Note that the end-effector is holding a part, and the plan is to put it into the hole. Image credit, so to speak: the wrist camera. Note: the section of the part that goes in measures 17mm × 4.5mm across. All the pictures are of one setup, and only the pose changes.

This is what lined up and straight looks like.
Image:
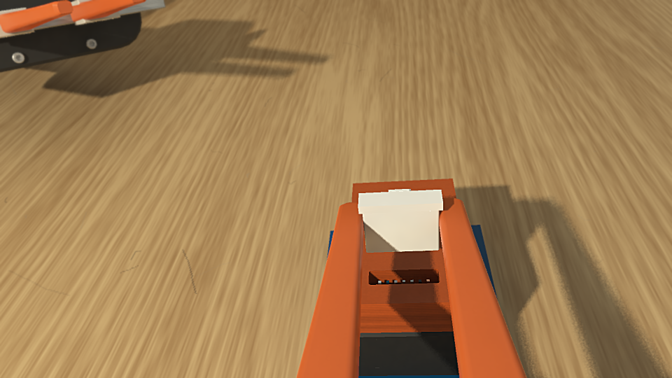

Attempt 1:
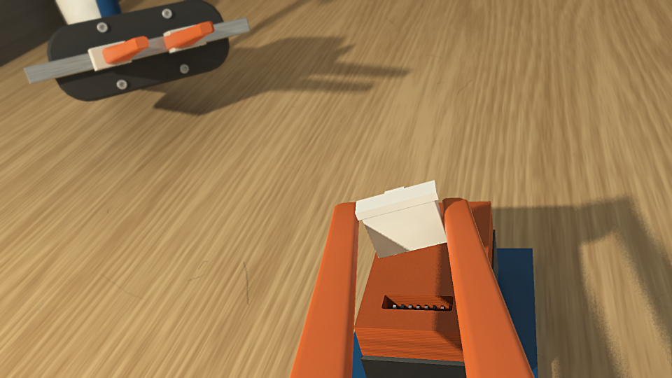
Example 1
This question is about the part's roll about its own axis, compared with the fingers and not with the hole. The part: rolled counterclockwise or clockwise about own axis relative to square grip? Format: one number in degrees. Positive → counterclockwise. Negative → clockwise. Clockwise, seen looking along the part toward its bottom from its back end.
-0.5
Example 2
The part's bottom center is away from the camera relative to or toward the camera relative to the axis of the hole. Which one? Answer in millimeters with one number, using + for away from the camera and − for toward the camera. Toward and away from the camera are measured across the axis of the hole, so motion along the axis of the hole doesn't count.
2.8
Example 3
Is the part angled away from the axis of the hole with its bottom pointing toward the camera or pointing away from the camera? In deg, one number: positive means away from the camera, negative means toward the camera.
-2.9
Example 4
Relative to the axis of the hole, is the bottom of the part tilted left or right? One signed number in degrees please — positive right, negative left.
7.8
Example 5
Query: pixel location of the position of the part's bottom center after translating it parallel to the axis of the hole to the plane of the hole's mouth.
x=422, y=293

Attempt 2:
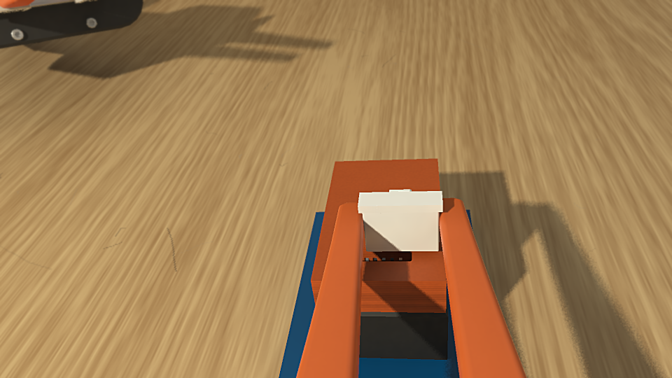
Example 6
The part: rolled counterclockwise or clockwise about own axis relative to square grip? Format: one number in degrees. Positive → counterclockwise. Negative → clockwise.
-2.7
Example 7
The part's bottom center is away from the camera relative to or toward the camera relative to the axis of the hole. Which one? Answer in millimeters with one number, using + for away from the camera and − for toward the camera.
1.0
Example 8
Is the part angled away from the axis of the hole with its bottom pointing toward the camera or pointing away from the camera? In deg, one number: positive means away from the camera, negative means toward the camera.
0.9
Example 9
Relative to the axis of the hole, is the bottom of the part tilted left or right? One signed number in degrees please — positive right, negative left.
0.1
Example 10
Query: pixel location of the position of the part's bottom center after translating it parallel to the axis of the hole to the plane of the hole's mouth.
x=402, y=250

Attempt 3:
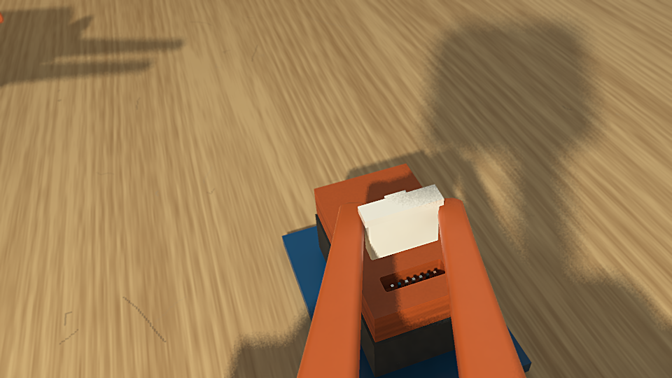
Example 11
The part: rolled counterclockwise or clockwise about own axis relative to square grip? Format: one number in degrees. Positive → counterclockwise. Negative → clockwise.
19.6
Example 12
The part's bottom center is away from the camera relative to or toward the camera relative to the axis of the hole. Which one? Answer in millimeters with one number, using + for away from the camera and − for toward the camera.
-1.4
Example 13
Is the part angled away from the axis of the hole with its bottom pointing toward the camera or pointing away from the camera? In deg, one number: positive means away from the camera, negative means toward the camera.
1.3
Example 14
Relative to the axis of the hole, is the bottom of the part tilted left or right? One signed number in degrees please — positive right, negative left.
2.1
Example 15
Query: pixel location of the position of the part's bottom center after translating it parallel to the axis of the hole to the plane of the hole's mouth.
x=401, y=278

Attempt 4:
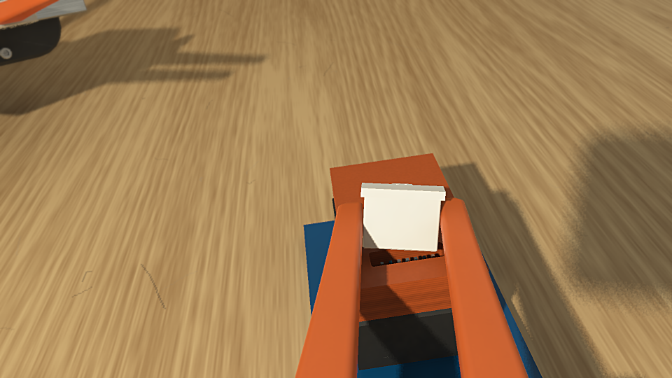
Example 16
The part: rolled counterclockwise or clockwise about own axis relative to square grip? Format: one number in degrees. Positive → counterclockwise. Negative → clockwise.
1.0
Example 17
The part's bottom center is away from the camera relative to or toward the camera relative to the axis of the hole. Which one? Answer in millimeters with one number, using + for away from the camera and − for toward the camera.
0.8
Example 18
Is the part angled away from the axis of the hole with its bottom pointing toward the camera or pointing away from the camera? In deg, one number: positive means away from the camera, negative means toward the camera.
-21.0
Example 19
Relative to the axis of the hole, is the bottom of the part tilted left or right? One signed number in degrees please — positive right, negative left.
-5.8
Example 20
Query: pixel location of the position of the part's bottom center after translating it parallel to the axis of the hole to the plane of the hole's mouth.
x=399, y=252

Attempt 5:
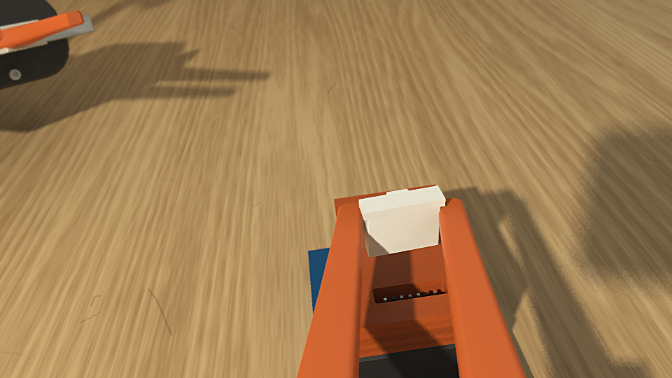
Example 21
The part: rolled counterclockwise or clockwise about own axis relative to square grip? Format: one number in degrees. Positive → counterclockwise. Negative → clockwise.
14.3
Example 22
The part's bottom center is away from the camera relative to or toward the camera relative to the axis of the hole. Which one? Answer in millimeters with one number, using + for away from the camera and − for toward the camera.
6.6
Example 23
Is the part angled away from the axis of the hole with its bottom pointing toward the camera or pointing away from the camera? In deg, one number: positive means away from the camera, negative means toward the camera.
2.9
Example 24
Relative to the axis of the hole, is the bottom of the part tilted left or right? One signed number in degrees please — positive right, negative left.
-2.3
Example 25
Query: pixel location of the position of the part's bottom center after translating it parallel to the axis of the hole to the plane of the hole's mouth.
x=402, y=271

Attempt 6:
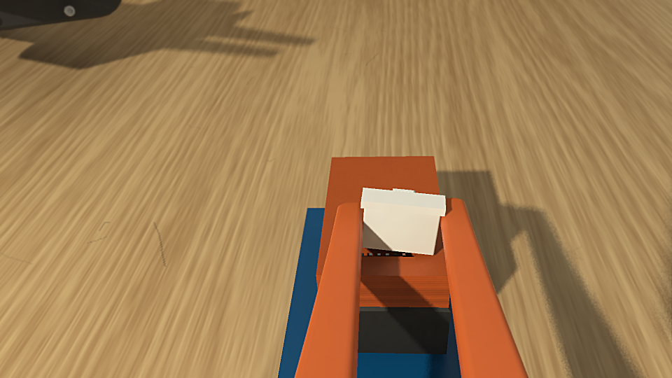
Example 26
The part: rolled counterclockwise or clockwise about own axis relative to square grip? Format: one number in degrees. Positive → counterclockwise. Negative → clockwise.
-3.6
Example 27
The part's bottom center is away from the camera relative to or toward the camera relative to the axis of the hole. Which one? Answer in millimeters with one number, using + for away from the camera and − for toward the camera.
-0.1
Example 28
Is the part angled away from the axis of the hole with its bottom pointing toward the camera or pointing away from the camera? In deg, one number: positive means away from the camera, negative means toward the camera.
0.1
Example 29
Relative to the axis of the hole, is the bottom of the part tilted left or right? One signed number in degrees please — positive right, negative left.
-4.7
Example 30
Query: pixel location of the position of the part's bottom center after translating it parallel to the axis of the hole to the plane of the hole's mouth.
x=397, y=250

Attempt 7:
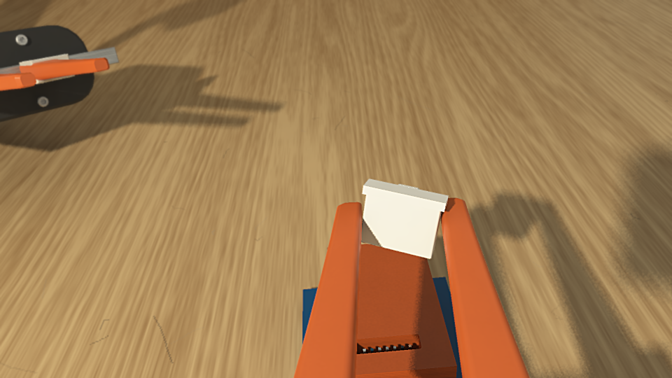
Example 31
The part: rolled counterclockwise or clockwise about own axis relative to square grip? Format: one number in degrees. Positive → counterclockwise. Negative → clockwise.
-12.6
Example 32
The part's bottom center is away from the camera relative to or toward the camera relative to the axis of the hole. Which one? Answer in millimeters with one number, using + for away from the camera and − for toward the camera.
2.5
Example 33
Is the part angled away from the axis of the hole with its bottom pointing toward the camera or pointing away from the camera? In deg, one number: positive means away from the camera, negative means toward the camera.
-12.6
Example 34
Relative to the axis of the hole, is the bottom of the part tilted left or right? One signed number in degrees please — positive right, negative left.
-9.7
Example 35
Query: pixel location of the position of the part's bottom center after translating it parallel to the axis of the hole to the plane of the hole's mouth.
x=398, y=336
